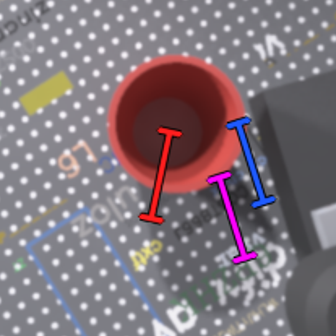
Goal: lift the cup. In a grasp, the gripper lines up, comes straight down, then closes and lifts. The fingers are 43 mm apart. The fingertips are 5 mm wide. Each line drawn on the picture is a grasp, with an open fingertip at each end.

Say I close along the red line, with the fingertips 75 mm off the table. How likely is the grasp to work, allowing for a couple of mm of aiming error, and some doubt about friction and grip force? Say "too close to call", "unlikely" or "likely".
likely
